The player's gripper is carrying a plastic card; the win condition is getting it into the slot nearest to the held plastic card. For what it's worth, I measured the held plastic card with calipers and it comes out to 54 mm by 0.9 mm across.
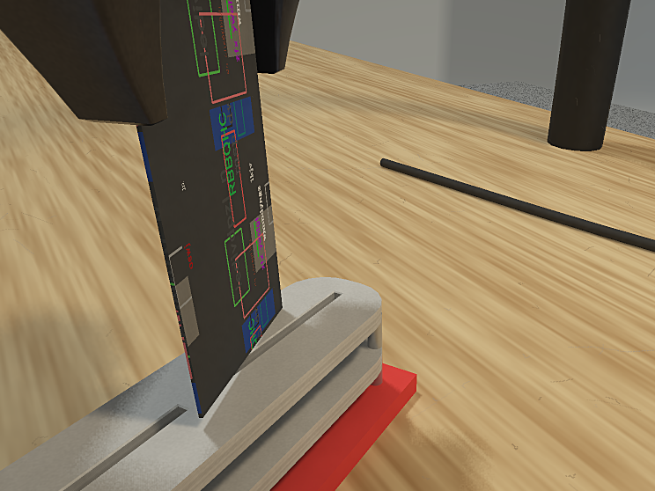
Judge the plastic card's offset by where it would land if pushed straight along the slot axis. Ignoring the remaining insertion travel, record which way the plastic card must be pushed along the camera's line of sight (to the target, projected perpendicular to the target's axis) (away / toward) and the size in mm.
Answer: Away, 10.7 mm
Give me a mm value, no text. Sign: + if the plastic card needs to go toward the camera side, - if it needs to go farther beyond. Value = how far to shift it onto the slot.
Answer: -10.7
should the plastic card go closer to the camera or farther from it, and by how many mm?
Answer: farther from the camera, 10.7 mm
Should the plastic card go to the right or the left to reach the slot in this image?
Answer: The right
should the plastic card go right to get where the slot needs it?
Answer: yes
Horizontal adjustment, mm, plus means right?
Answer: 9.9 mm
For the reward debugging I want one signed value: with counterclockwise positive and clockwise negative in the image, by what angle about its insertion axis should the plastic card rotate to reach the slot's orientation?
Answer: -19.9°
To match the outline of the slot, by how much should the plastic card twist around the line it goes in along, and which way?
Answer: Clockwise, 19.9°.
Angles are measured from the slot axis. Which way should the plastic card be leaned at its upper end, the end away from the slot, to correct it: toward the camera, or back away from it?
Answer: Toward the camera
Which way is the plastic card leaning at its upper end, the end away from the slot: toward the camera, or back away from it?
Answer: Back away from it
